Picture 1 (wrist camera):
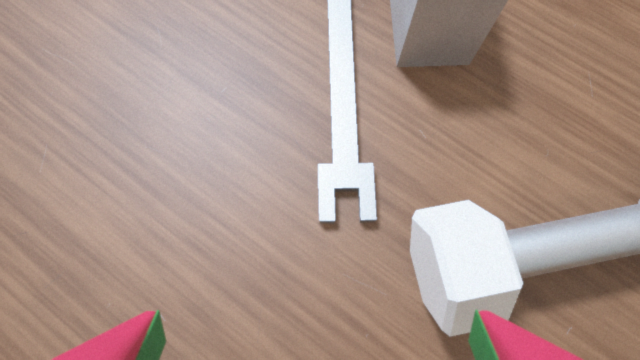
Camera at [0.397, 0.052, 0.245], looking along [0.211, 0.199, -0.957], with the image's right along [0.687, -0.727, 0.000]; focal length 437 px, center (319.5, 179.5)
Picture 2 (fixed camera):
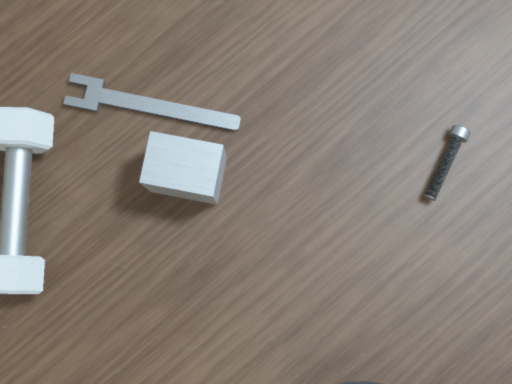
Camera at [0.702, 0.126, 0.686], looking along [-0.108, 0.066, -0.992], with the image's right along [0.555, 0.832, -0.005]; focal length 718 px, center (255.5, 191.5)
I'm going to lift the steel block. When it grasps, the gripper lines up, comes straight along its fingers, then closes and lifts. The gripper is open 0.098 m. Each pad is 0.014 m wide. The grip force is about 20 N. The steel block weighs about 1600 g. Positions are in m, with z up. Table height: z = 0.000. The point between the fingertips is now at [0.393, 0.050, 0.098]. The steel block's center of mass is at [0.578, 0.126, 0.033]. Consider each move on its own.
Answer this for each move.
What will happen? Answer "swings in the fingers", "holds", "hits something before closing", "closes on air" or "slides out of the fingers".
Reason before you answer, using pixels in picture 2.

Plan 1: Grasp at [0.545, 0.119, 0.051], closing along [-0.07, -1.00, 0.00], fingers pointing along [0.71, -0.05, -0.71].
Open fingertips: [108, 168] and [204, 114]
Their height above the table: 0.051 m
Way in: clear.
The fingers overlap it by 0.016 m from their tips.
They meet a corner or a slope.
That's too steep for friction to hold.
Answer: slides out of the fingers

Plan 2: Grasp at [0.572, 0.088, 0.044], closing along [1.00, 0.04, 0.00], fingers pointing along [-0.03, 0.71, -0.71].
Open fingertips: [114, 142] and [176, 229]
Their height above the table: 0.044 m
Way in: clear.
The fingers overlap it by 0.007 m from their tips.
They meet a corner or a slope.
That's too steep for friction to hold.
Answer: slides out of the fingers
